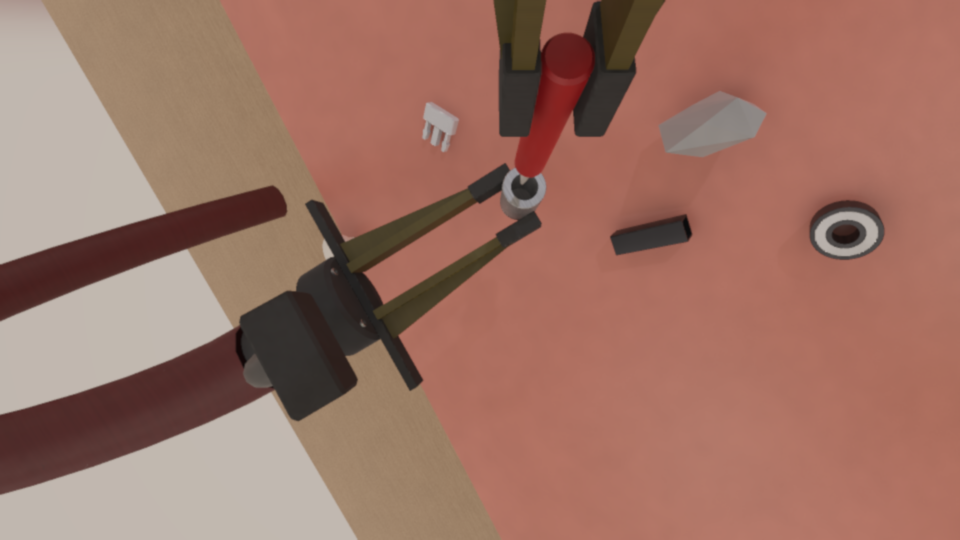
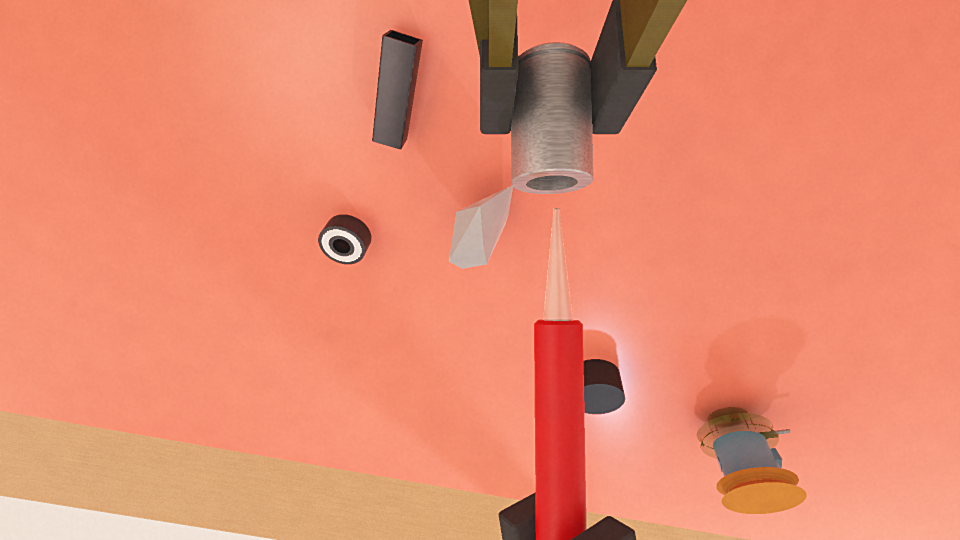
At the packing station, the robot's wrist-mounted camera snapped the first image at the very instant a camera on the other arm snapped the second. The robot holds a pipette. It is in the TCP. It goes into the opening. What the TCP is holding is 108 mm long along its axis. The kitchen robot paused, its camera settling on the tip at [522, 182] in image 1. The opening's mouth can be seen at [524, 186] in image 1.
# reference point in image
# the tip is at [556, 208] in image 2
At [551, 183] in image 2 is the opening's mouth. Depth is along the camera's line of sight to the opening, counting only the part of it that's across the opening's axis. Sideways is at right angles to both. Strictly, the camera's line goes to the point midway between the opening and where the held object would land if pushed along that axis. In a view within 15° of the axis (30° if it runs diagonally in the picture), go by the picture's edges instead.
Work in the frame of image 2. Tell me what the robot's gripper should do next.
It's lined up and straight, so guide it straight in.
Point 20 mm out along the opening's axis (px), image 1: [528, 175]
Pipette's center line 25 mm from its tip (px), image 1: [527, 167]
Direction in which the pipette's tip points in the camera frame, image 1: [0.00, 0.06, 1.00]
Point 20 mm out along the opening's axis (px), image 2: [552, 253]
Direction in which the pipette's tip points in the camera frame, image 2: [0.00, -1.00, 0.08]
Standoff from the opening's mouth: 8 mm
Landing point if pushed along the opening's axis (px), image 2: [556, 181]
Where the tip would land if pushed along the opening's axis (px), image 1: [520, 187]
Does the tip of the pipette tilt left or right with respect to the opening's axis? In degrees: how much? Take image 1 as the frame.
0.2° left
